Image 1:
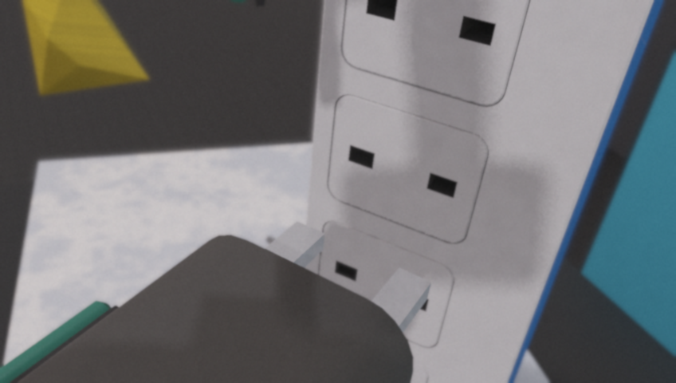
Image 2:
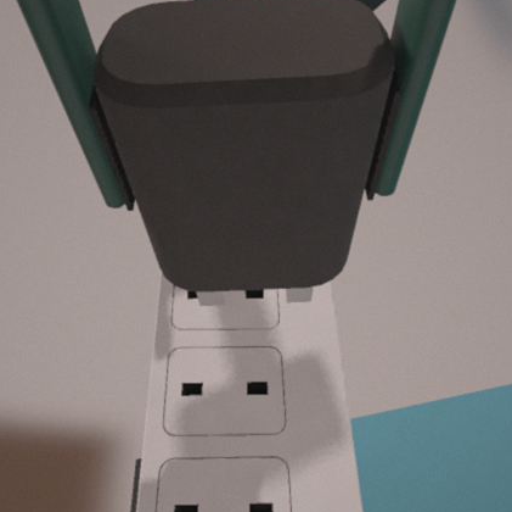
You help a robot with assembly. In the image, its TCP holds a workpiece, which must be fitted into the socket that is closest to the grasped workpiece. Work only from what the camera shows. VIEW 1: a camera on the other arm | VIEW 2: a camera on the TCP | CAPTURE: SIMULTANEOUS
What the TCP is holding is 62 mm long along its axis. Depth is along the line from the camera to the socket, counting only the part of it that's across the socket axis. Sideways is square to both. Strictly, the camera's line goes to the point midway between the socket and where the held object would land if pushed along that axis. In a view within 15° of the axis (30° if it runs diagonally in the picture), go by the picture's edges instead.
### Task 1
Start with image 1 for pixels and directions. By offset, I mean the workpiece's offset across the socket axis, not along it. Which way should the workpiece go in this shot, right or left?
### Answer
It should go left.
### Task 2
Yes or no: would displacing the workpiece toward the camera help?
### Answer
No
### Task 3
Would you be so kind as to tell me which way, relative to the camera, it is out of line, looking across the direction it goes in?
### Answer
Toward the camera
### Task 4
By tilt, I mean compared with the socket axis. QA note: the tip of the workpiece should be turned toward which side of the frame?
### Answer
Left
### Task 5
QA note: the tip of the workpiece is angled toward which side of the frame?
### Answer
Right
